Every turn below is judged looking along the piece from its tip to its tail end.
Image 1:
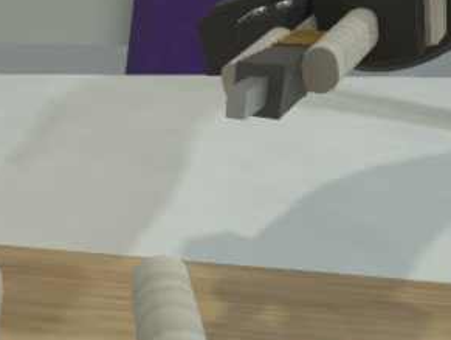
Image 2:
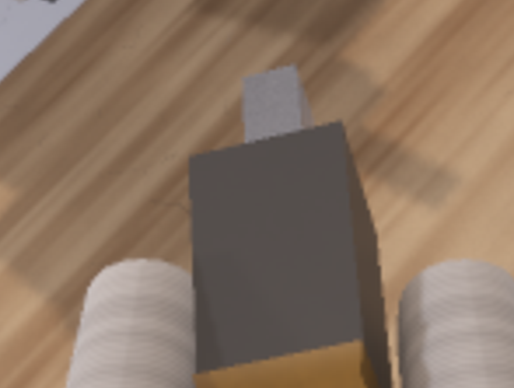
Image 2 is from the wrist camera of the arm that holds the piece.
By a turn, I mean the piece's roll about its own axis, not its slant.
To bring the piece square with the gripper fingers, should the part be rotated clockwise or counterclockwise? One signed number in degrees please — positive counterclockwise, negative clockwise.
14
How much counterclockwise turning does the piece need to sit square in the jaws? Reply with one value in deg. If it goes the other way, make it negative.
14
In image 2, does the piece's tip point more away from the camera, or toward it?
Away
